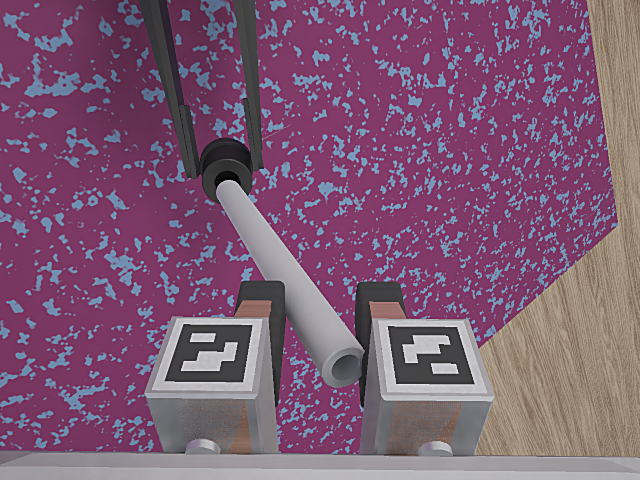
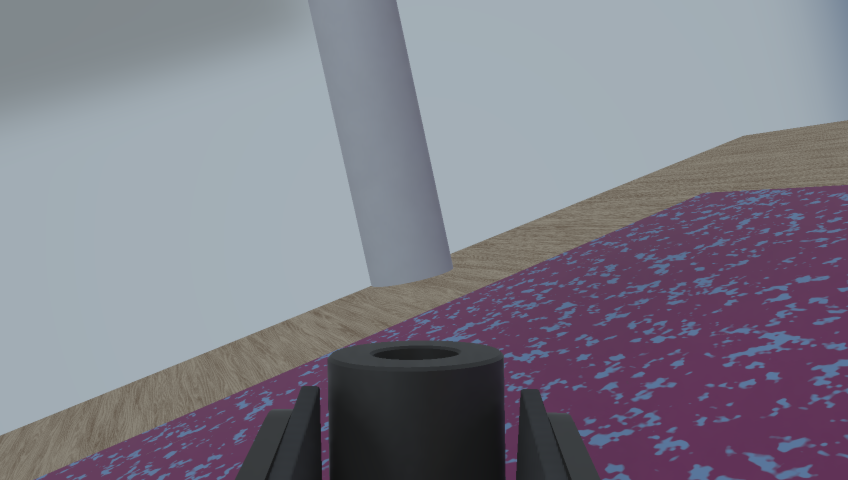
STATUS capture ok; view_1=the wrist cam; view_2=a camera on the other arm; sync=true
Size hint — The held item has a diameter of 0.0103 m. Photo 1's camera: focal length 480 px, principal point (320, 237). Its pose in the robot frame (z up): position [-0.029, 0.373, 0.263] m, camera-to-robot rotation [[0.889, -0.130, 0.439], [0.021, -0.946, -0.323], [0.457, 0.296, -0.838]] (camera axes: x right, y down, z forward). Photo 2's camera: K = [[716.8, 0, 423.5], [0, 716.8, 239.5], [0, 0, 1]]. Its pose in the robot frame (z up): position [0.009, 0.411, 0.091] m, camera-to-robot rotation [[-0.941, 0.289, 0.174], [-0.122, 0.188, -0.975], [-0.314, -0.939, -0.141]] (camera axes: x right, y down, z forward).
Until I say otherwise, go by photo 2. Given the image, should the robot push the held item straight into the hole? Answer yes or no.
No. Tilt the held item's tail end 11° right and 4° farther from the camera, pivoting on its tip. Then push it straight in.
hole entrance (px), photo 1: (227, 182)
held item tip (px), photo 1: (228, 192)
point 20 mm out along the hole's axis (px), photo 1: (228, 203)
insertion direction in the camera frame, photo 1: [-0.18, -0.49, 0.85]
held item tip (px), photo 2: (412, 276)
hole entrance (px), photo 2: (415, 352)
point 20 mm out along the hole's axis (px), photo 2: (413, 189)
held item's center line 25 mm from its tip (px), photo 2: (368, 74)
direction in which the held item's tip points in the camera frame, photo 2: [0.21, 0.97, 0.08]
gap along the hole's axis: 9.3 mm
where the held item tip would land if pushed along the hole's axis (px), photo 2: (413, 352)
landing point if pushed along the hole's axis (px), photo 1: (228, 183)
